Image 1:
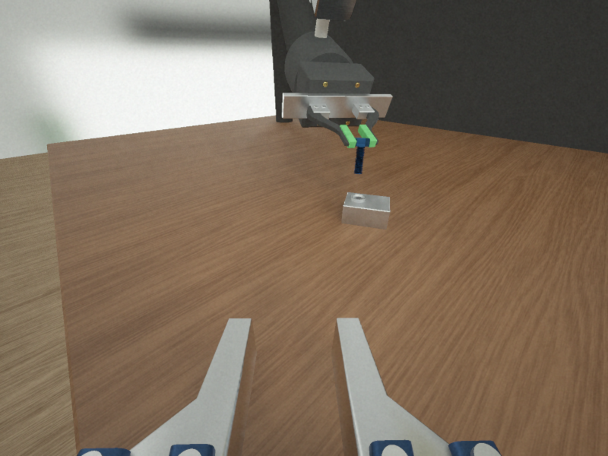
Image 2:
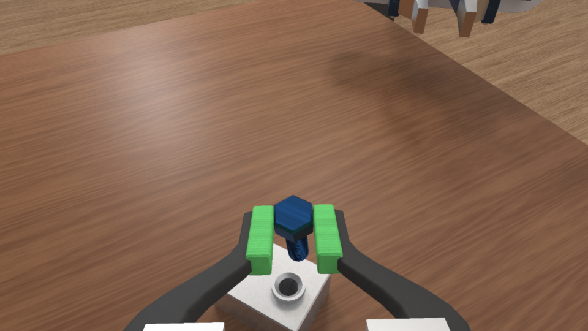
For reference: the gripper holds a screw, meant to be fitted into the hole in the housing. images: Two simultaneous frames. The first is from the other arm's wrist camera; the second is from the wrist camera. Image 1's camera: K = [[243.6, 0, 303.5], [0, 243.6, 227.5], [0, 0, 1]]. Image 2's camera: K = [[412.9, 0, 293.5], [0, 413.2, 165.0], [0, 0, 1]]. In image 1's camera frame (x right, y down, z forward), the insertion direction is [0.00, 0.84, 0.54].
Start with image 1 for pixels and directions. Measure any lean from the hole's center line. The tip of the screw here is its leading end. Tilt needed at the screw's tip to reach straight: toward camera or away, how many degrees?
Away, 11.4°
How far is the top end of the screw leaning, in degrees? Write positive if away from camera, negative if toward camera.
+11.4°
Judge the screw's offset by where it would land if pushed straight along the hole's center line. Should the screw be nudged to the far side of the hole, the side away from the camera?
Yes
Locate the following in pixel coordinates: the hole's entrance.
(358,196)
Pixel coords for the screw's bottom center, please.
(357,173)
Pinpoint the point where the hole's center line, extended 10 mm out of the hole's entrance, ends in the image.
(359,187)
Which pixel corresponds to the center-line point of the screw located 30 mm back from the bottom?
(361,139)
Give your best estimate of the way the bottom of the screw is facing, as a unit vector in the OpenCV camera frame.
[-0.03, 0.93, 0.37]
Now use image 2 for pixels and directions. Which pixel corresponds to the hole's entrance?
(288,284)
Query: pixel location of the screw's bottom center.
(298,252)
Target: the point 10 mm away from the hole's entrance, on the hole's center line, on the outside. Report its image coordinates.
(288,272)
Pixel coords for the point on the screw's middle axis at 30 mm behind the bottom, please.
(293,214)
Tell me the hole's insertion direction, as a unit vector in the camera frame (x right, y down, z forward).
[-0.01, 0.71, 0.70]
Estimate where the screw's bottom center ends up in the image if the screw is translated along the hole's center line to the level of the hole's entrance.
(297,284)
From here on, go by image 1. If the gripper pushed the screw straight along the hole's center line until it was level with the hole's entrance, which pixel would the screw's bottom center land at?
(354,197)
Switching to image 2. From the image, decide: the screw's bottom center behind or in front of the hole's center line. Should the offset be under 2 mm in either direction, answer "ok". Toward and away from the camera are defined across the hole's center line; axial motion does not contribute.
ok
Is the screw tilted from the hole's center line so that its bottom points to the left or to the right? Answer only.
Right
